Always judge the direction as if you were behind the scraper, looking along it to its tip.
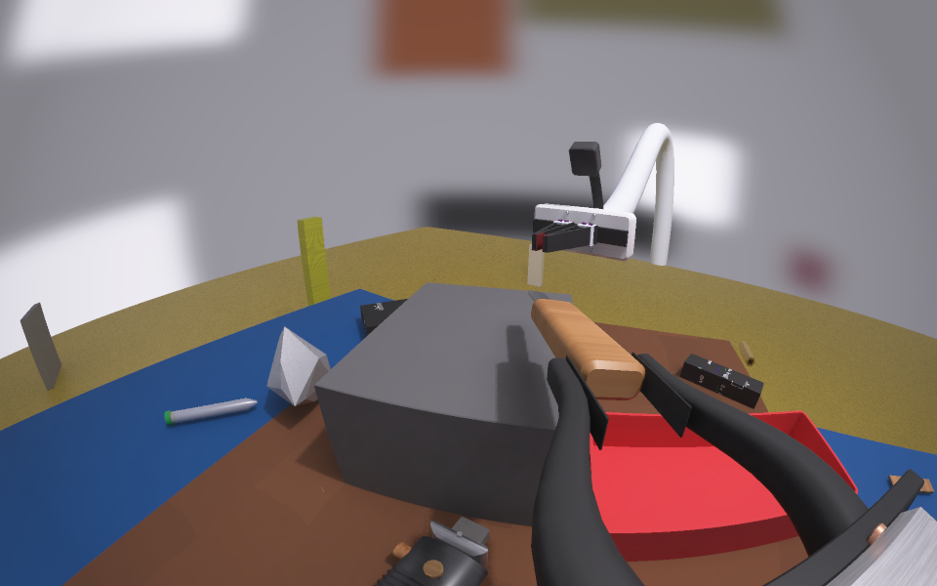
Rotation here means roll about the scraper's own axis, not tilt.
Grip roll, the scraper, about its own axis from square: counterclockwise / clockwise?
clockwise
